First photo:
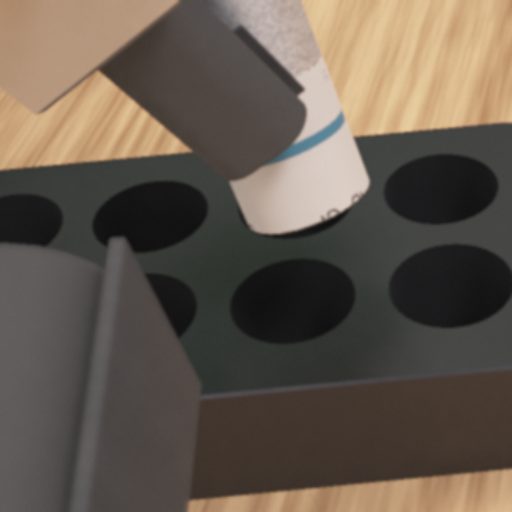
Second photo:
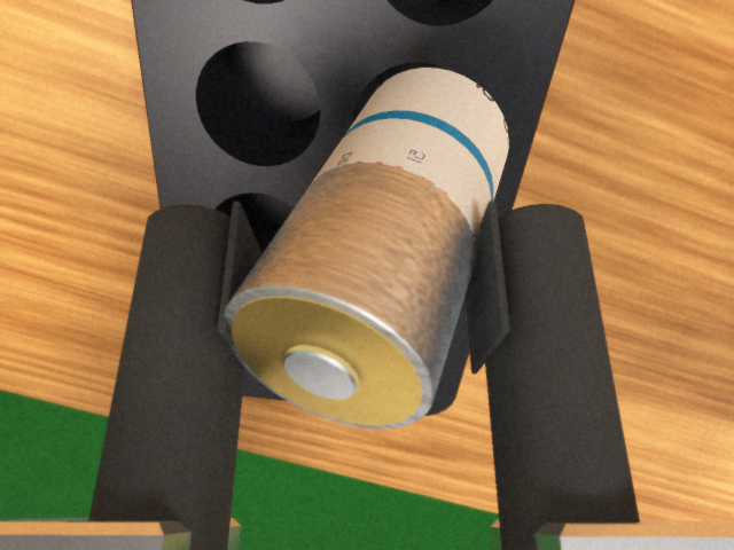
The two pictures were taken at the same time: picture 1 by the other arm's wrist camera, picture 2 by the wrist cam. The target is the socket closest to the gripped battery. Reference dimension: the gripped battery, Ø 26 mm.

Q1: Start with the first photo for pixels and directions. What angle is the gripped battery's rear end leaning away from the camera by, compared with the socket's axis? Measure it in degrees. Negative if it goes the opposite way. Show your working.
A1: If it were straight, the gripped battery would be seen about 53° from end-on
It's seen about 71° from end-on
Its rear end leans 71 - 53 = 18° further from the camera, so its leading end points nearer to the camera
=> 18
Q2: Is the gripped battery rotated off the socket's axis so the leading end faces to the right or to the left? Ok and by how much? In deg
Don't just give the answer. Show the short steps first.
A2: Leading end at [309, 203]
30 mm back along its center line: [252, 62]
If it were straight, that would be at [284, 73]
The difference has a component of 29.1 px to the left
At about 5.37 px/mm, that's 29.1 / 5.37 = 5.4 mm
Its rear end leans asin(5.4 / 30) = 10° that way, so its leading end points to the right
=> Right, 10°
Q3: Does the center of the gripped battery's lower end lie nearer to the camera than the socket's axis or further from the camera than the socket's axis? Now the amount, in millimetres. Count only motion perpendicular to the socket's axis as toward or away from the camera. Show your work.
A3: The first photo: leading end at [309, 203], socket at [292, 299]
The second photo: leading end at [433, 139], socket at [414, 127]
Let g be the gap along the axis, d the offset away from the first photo's camera, and s the offset to the right in the first photo
s ≈ 7.6 mm
In the first photo it looks 18.5 mm out along the axis: 0.75 g + 0.66 d - 0.01 s = 18.5
In the second photo it looks 3.3 mm across the axis (right is positive): -1.0 d + 0.06 s = 3.3
Solving: g = 27.3 mm, d = -2.8 mm
=> Nearer, 2.8 mm
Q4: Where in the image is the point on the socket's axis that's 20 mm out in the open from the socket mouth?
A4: [277, 229]
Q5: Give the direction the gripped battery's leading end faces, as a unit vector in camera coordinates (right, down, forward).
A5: [0.30, 0.81, 0.51]
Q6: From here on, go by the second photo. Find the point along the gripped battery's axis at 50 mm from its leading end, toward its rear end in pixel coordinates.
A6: [323, 368]
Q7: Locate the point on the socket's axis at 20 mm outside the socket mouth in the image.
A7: [416, 163]
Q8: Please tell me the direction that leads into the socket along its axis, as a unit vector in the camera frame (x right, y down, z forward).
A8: [0.05, -0.58, 0.81]
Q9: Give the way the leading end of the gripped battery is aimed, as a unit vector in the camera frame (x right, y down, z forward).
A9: [0.33, -0.69, 0.64]
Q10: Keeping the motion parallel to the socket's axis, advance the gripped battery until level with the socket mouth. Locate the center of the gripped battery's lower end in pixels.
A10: [427, 92]
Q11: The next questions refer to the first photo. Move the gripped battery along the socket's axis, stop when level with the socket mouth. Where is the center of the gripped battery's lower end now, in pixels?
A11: [328, 301]
